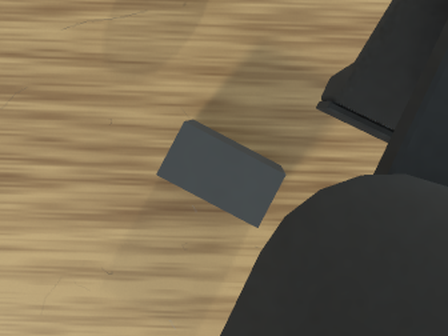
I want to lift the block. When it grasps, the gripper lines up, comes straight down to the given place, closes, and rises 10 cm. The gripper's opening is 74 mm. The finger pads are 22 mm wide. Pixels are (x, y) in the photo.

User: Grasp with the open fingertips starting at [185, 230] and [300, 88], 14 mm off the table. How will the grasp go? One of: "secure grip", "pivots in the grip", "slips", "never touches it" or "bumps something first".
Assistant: secure grip
